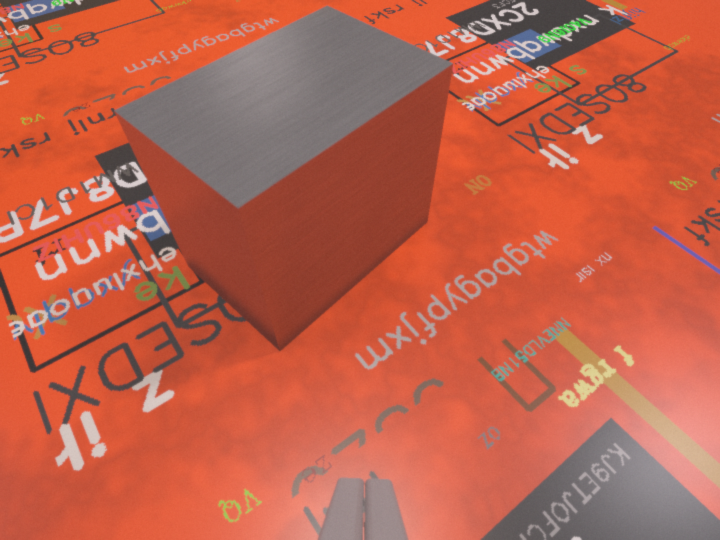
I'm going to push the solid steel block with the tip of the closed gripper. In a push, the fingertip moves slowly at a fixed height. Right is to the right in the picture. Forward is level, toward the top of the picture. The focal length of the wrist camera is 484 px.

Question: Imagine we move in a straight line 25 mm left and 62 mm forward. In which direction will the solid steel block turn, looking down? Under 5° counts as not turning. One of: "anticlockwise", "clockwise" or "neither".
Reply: clockwise
